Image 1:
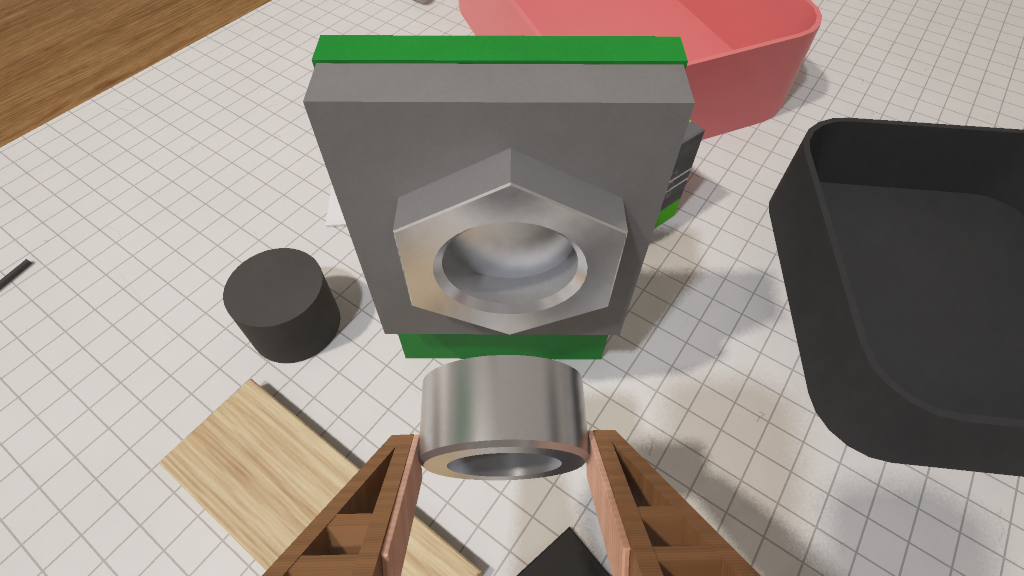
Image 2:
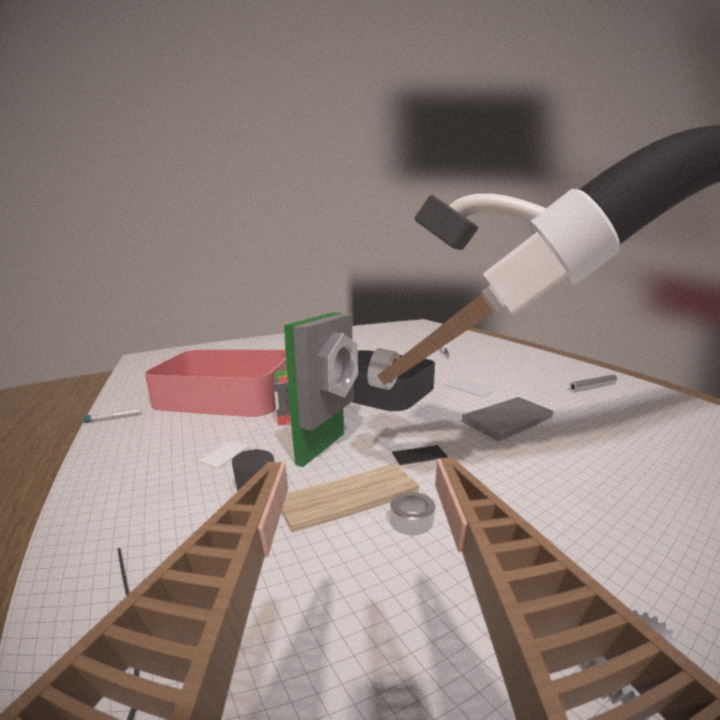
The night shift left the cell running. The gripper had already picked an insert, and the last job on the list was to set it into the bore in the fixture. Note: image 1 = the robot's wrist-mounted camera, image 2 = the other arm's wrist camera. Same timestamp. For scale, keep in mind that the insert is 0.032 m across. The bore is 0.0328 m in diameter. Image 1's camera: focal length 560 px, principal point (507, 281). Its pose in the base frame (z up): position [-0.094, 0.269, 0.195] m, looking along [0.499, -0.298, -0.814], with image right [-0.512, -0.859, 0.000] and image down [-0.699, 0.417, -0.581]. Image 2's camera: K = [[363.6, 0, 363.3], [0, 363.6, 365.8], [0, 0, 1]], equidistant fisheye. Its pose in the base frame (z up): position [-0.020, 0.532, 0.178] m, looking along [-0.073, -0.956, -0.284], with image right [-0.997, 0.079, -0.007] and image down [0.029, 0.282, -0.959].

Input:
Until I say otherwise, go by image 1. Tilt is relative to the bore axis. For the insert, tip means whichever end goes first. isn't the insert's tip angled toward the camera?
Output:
yes

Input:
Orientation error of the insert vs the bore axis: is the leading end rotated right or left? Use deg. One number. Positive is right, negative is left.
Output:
-2

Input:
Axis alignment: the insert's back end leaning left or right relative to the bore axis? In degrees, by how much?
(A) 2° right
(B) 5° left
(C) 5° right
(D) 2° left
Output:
A

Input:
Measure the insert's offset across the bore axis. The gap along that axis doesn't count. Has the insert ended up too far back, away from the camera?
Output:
No

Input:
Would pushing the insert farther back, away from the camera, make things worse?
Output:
No
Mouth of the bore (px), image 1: (510, 273)
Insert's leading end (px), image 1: (502, 384)
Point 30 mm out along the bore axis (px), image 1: (509, 389)
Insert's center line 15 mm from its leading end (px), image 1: (504, 461)
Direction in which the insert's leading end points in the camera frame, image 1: [-0.02, -0.87, 0.49]
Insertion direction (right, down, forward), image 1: [0.01, -0.81, 0.58]
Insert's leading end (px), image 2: (375, 366)
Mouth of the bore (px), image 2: (344, 366)
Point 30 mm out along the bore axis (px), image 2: (375, 370)
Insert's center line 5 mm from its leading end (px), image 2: (381, 368)
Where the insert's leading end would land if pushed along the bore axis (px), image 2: (343, 362)
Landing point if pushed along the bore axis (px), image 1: (504, 262)

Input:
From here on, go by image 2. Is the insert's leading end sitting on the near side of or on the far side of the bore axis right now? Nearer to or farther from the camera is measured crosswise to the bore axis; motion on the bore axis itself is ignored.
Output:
Near side

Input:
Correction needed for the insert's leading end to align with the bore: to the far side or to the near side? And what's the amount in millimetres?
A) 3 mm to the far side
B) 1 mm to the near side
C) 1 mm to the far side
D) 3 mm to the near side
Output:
A

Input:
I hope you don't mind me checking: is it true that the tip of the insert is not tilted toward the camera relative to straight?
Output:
No

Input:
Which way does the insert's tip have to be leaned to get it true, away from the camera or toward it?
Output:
Away
